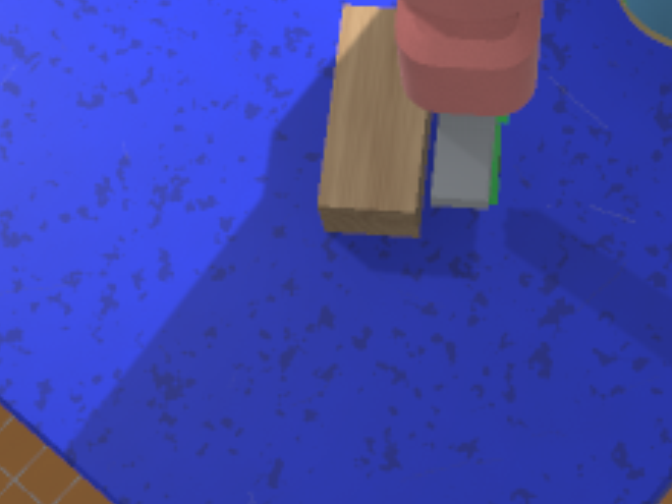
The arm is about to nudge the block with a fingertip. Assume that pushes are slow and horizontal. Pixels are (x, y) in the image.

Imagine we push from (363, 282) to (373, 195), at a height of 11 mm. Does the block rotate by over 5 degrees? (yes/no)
no
